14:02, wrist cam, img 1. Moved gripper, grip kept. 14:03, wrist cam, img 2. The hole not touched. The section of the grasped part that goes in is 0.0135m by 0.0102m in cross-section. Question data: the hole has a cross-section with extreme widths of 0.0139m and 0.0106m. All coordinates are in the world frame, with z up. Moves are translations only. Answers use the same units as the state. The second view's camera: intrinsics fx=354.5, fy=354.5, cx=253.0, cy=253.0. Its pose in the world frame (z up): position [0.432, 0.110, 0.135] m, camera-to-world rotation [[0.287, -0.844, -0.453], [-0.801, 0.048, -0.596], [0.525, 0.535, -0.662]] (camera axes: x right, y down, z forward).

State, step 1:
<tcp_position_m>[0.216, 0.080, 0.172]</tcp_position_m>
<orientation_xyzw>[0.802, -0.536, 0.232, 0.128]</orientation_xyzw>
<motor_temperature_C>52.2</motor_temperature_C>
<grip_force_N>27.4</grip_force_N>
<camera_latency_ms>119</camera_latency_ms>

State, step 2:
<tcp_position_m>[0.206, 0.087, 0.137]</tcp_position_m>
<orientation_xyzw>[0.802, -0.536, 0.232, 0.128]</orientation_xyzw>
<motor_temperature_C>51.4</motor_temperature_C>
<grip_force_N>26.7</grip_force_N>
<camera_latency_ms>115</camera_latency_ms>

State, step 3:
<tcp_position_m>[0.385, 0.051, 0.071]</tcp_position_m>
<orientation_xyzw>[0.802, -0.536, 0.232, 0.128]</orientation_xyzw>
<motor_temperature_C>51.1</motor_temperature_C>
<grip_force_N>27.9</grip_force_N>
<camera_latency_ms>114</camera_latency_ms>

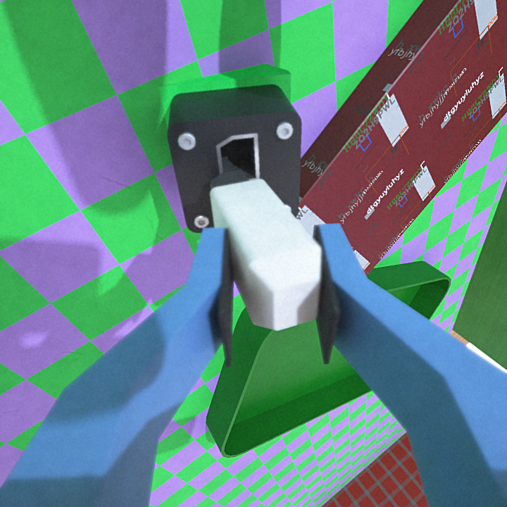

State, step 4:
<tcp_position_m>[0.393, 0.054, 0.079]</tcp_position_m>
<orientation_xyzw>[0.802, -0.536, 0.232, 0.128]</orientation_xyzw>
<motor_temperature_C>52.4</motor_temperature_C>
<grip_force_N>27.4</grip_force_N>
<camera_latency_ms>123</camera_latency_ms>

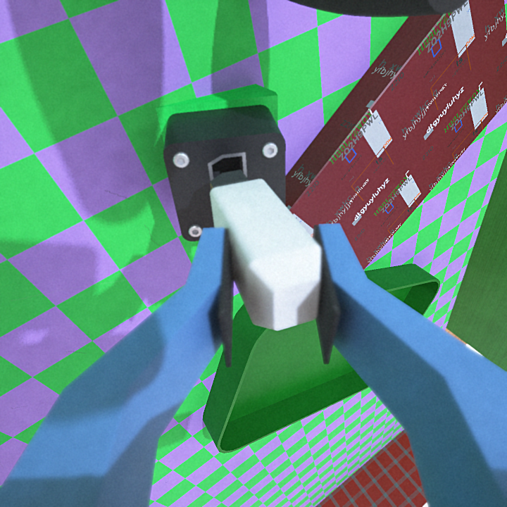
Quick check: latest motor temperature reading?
52.4 C
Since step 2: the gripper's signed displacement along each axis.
[0.187, -0.033, -0.058]
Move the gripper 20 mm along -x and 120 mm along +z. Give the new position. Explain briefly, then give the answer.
Now at [0.393, 0.054, 0.079]
Move by [-0.020, 0.000, 0.120]
x: 0.393 - 0.020 = 0.373
y: 0.054 + 0.000 = 0.054
z: 0.079 + 0.120 = 0.199
=> [0.373, 0.054, 0.199]
